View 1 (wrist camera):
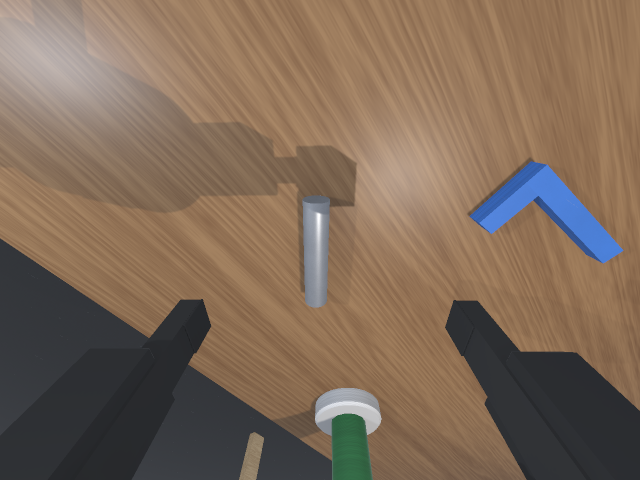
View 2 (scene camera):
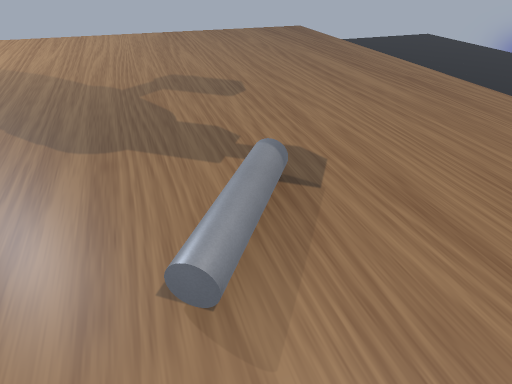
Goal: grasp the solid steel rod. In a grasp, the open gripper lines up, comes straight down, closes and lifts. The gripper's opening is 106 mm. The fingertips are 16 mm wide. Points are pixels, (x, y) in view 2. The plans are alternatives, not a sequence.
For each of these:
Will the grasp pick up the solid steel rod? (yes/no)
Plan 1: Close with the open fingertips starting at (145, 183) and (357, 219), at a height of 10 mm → yes
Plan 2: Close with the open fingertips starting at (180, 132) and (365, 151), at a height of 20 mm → no
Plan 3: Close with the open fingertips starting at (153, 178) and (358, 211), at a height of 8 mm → yes
